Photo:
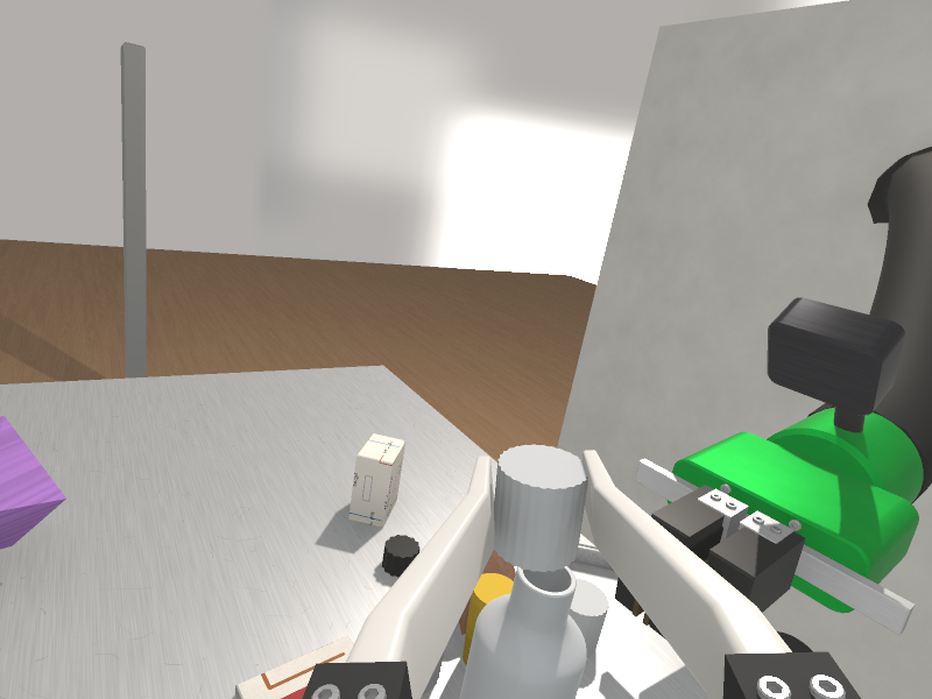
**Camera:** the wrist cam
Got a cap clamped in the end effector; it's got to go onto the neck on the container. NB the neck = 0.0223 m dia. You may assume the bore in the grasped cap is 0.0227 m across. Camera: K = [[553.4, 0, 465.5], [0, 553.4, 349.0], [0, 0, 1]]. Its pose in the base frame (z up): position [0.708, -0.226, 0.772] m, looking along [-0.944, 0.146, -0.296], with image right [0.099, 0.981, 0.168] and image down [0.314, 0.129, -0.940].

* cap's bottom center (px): (534, 543)
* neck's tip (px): (547, 574)
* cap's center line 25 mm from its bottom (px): (541, 475)
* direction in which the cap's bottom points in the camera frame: [-0.07, 0.96, 0.29]
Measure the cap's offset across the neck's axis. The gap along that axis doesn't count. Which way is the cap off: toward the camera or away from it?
Toward the camera, 17.5 mm.
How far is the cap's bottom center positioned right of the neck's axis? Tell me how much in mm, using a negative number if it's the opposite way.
-6.9
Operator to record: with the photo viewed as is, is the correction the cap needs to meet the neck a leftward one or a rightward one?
Rightward
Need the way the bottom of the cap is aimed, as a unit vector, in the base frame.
[0.02, 0.10, -0.99]
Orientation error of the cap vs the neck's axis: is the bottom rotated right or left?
right
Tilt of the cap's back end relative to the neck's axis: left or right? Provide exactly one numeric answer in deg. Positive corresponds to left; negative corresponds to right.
5.9
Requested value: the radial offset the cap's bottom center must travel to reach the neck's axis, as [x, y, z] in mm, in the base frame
[-13.6, 12.9, 0.0]
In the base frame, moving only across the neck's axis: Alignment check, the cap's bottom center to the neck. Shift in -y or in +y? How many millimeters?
+y, 12.9 mm
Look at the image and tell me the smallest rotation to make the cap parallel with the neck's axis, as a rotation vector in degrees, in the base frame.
[-6, 1, 0]
